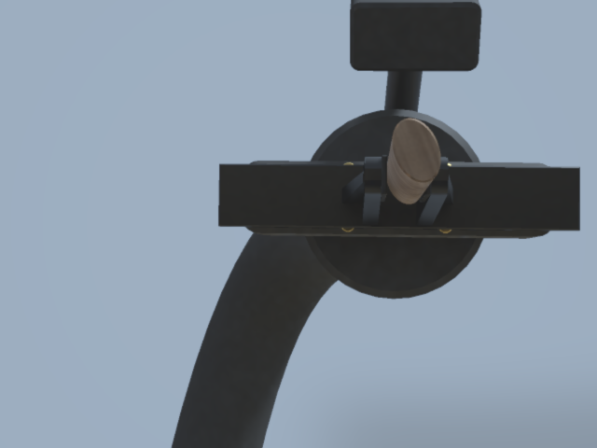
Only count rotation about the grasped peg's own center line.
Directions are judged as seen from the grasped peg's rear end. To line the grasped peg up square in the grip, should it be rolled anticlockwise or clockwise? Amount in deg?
22° anticlockwise
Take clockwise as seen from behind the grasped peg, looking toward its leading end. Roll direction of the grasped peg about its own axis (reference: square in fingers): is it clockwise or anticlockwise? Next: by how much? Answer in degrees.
22° clockwise
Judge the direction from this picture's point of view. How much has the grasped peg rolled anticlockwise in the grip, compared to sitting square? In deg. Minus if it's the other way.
22
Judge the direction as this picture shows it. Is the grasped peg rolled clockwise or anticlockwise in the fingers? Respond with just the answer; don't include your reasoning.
Anticlockwise
